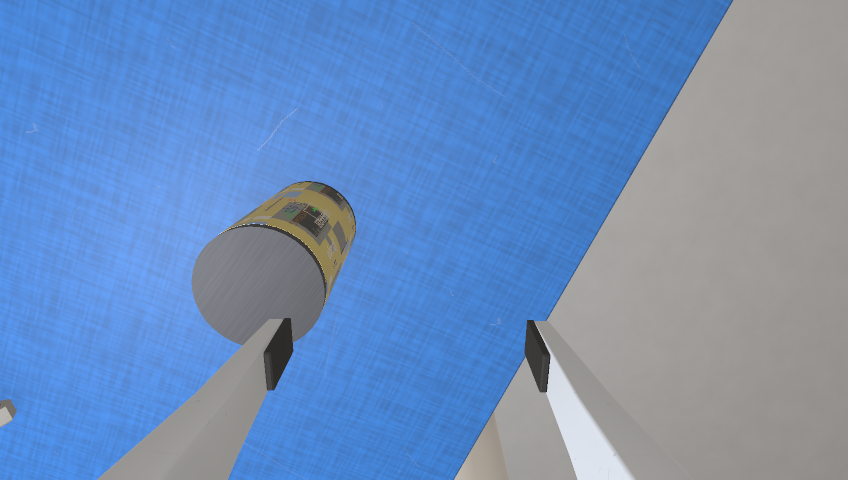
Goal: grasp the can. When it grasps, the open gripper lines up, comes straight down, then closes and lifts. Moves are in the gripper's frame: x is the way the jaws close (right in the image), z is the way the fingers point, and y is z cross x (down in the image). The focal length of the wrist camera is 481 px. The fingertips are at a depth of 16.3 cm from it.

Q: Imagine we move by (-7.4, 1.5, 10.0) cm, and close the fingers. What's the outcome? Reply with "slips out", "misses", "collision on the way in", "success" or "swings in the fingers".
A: success

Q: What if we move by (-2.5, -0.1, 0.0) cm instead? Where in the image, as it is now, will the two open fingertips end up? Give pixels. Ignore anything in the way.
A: (217, 332) and (451, 334)

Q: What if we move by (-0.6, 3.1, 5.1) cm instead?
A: (312, 341) and (483, 343)

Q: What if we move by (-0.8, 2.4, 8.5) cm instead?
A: (321, 297) and (472, 298)

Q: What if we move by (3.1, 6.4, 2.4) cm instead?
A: (390, 443) and (575, 444)
